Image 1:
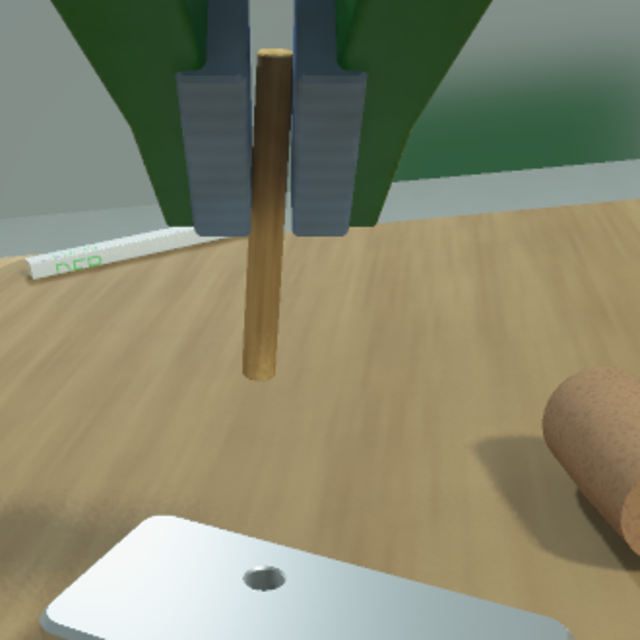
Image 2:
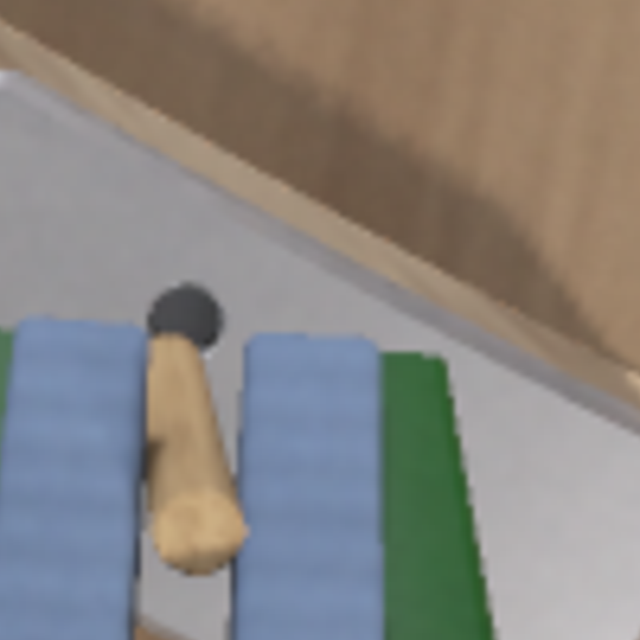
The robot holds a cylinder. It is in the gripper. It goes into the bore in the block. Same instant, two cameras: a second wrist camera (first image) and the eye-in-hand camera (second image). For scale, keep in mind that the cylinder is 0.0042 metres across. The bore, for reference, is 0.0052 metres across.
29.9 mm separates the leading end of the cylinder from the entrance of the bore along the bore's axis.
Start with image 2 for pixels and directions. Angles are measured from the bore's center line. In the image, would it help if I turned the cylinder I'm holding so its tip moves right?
Yes
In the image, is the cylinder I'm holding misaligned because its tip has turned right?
No
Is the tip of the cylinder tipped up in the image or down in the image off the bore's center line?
Up
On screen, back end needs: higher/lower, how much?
Higher, 4.9°
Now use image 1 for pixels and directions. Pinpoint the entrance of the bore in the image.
(264, 578)
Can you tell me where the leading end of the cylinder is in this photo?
(258, 373)
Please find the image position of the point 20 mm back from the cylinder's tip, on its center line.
(266, 223)
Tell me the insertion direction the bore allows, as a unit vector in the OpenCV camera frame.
[0.01, 0.94, 0.34]
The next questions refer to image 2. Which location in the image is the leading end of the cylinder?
(168, 368)
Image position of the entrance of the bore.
(185, 322)
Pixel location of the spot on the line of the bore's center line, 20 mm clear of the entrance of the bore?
(179, 349)
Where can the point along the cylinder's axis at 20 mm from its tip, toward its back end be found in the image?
(181, 439)
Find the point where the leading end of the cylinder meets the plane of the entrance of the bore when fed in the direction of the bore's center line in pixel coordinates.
(177, 325)
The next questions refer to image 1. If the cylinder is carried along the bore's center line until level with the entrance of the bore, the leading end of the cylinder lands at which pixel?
(260, 579)
